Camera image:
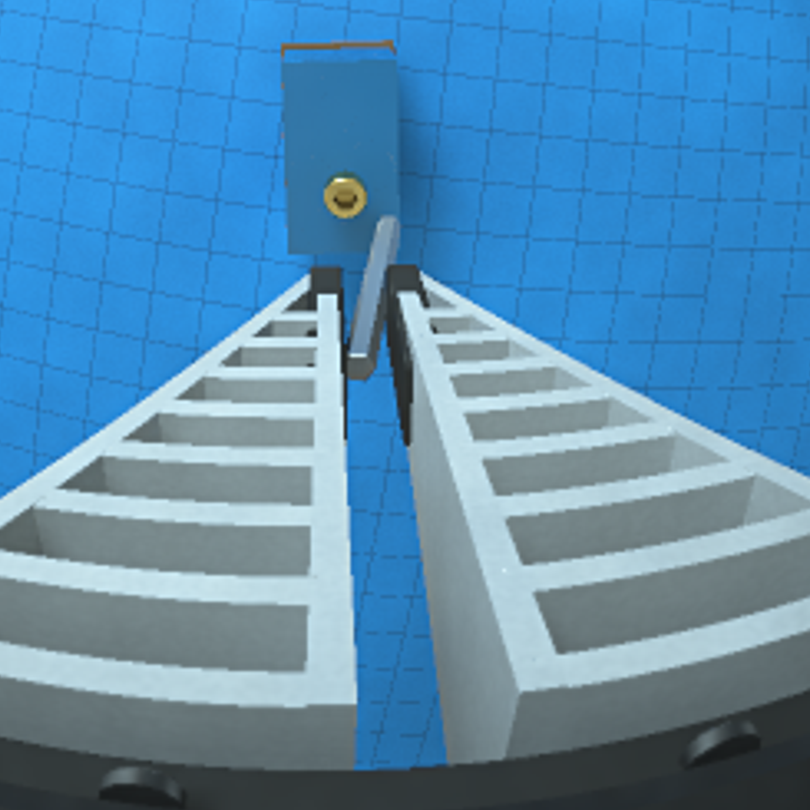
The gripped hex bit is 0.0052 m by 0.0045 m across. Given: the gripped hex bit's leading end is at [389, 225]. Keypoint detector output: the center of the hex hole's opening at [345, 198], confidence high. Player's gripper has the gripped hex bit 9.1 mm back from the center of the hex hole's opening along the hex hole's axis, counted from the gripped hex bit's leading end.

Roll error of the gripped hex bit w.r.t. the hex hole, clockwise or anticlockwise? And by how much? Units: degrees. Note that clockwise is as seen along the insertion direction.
Hard to tell from this view: probably between 9° clockwise and 26° anticlockwise. A closer look or another angle would help.
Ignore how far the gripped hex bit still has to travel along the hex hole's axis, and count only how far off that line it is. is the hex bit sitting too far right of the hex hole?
yes
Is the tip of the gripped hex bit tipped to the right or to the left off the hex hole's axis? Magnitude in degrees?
right, 8°
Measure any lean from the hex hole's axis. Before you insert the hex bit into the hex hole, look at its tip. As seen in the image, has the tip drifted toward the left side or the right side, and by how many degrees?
The right side, 8 degrees
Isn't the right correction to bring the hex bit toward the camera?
Yes
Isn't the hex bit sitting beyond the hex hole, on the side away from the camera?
Yes
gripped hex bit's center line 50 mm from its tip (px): [368, 322]
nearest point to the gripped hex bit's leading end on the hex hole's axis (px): [346, 210]
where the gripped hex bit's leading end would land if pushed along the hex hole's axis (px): [386, 212]
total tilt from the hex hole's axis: 8°
